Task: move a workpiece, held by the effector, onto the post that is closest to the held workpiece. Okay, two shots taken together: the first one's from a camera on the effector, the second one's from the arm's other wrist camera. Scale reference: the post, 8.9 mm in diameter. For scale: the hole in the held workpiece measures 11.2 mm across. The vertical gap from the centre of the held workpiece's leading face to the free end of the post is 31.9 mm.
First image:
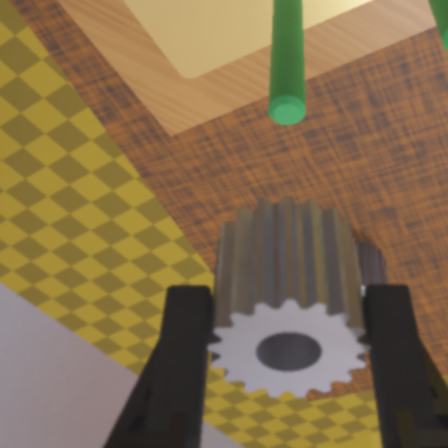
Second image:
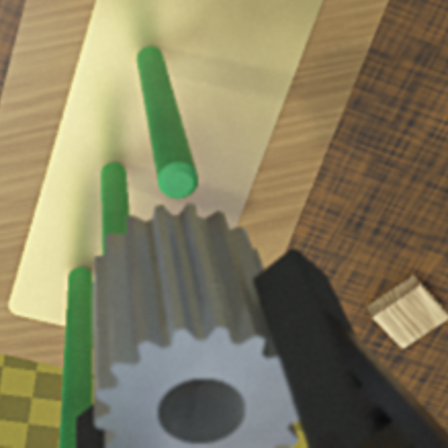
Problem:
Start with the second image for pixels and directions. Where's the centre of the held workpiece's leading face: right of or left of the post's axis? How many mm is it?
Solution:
3.8 mm left
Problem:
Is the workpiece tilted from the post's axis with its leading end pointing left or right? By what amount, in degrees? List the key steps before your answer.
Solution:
Leading end at [176, 274]
20 mm back along its center line: [197, 390]
If it were straight, that would be at [196, 385]
The difference has a component of 0.0 px left
At about 7.69 px/mm, that's 0.0 / 7.69 = 0.0 mm
Its tail end leans asin(0.0 / 20) = 0° that way
So: 0°
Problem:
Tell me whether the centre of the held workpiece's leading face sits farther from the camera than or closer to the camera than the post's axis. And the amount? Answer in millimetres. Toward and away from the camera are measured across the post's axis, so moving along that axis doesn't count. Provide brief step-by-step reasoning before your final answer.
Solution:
The second image: leading end at [176, 274], post at [178, 184]
The first image: leading end at [285, 244], post at [286, 114]
Let g be the gap along the axis, d the offset away from the second image's camera, and s the offset to the right in the second image
s ≈ -3.8 mm
In the second image it looks 13.2 mm out along the axis: 0.56 g + 0.83 d + 0.02 s = 13.2
In the first image it looks 25.7 mm out along the axis: 0.64 g - 0.63 d - 0.43 s = 25.7
Solving: g = 32.1 mm, d = -5.6 mm
So: 5.6 mm closer
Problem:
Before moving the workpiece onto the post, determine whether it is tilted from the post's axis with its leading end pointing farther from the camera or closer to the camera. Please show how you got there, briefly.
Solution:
Leading end at [176, 274]
20 mm back along its center line: [197, 390]
If it were straight, that would be at [196, 385]
The difference has a component of 5.9 px farther from the camera
At about 6.18 px/mm, that's 5.9 / 6.18 = 1.0 mm
Its tail end leans asin(1.0 / 20) = 3° that way, so its leading end points closer to the camera
So: Closer
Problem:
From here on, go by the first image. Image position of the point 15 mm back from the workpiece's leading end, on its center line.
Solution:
[287, 311]
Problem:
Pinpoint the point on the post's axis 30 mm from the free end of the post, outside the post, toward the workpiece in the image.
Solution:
[286, 214]
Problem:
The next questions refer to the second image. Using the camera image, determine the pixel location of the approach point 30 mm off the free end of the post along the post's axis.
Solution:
[203, 289]
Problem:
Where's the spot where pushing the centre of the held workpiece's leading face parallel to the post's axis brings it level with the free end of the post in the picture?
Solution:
[156, 165]
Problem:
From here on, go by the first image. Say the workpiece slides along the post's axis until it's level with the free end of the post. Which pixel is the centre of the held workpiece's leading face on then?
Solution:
[286, 135]
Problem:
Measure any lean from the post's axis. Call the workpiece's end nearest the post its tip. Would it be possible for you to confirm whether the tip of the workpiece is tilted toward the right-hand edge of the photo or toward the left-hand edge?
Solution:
It is tilted toward the left-hand edge.
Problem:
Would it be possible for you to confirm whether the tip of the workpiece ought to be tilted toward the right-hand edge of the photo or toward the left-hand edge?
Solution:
It ought to be tilted toward the right-hand edge.
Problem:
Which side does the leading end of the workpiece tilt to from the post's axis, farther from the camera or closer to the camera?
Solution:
Farther
